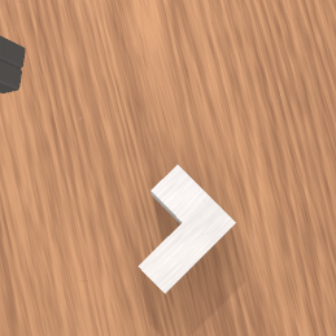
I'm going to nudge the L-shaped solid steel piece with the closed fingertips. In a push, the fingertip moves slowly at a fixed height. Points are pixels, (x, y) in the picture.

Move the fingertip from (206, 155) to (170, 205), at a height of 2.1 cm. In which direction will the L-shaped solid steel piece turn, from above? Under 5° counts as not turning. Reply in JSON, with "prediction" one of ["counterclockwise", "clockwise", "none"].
{"prediction": "counterclockwise"}

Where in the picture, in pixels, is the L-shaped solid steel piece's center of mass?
(184, 229)

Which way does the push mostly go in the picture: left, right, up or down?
down
